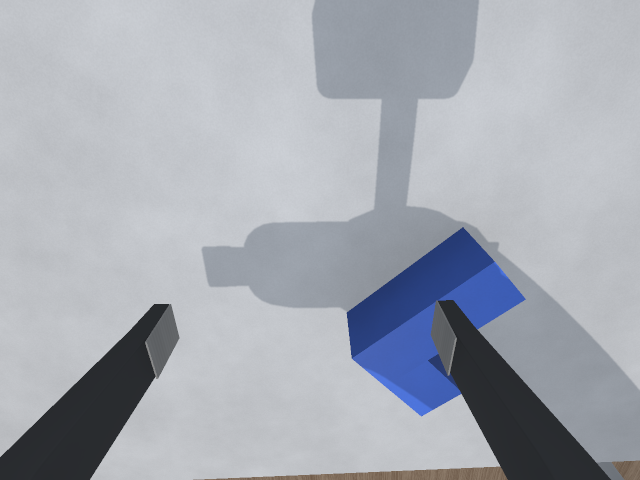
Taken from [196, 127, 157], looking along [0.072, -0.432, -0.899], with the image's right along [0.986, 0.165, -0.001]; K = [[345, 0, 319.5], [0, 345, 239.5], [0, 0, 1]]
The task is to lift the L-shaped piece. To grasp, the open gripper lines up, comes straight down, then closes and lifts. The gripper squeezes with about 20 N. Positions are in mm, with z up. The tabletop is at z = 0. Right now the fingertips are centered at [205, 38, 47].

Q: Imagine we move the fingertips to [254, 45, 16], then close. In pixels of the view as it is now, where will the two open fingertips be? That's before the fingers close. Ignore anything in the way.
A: [304, 281] and [517, 278]

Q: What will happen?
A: It's held firmly, and lifts cleanly.

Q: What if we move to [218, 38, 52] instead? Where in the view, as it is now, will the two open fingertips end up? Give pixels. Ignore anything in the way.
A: [206, 333] and [470, 330]

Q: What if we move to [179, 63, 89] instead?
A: [9, 338] and [413, 332]
